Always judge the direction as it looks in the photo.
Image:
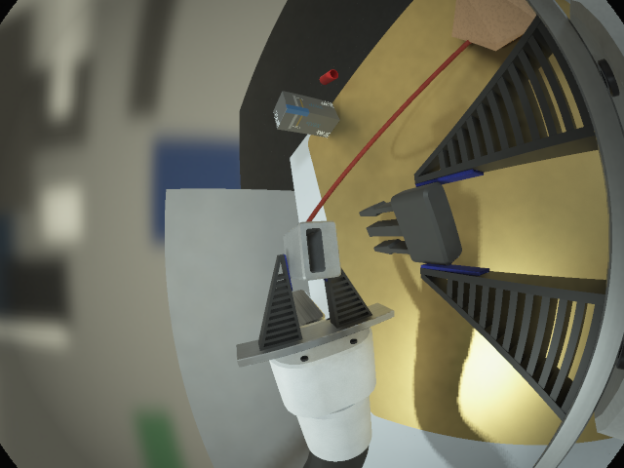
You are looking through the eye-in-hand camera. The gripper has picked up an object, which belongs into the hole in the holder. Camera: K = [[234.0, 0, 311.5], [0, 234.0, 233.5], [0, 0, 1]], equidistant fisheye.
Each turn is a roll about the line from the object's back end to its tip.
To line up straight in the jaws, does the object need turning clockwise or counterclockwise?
clockwise
